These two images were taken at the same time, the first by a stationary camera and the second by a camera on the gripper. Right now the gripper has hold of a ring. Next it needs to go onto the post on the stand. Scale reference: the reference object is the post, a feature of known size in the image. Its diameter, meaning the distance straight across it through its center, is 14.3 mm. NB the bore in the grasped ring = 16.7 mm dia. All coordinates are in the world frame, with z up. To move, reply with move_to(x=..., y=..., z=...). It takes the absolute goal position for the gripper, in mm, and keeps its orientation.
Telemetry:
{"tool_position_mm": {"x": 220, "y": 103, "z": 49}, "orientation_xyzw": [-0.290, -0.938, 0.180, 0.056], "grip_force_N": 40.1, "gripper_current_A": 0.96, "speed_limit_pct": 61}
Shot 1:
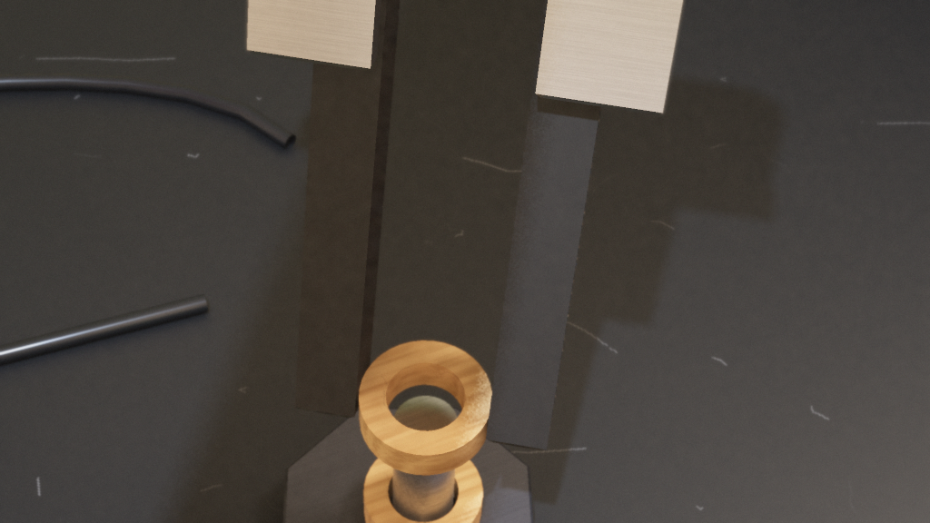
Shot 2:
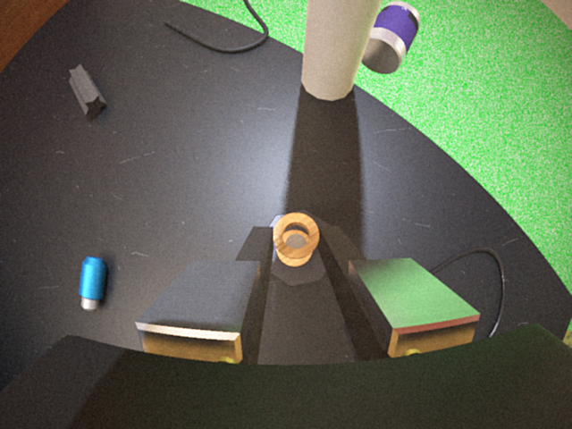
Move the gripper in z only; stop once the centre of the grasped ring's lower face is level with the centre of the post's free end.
move_to(x=220, y=103, z=41)
